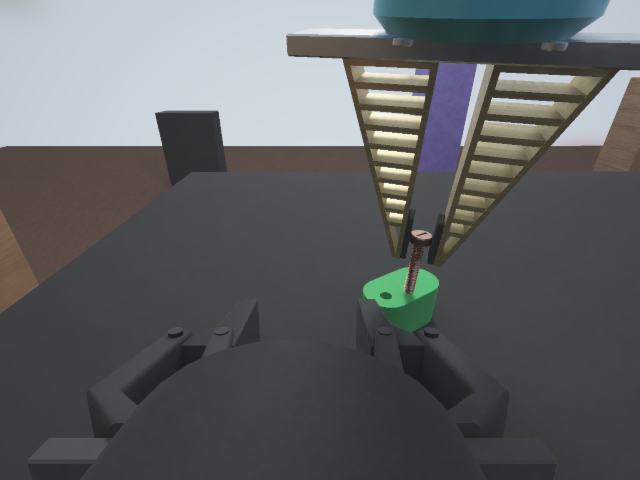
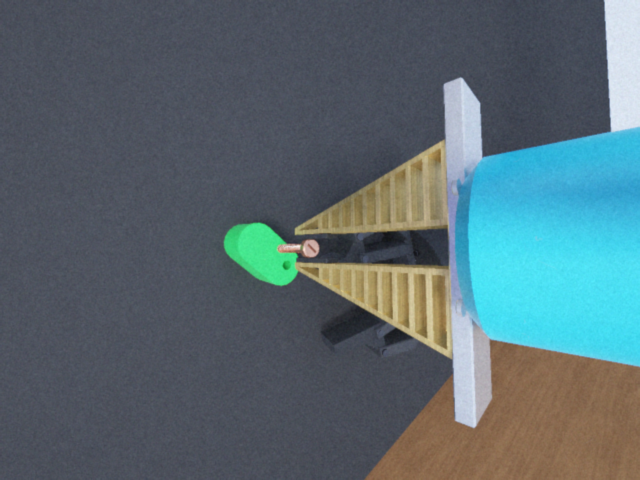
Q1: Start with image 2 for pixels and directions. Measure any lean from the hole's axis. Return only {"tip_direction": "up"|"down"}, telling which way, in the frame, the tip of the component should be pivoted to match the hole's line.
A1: {"tip_direction": "up"}
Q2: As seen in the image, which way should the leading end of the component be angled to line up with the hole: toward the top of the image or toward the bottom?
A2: top
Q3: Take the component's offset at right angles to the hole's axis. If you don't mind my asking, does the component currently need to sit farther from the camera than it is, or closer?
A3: farther
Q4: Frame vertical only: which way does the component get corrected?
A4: Toward the bottom
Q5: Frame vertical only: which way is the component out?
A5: Toward the top
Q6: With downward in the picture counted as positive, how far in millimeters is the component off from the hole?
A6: -9 mm
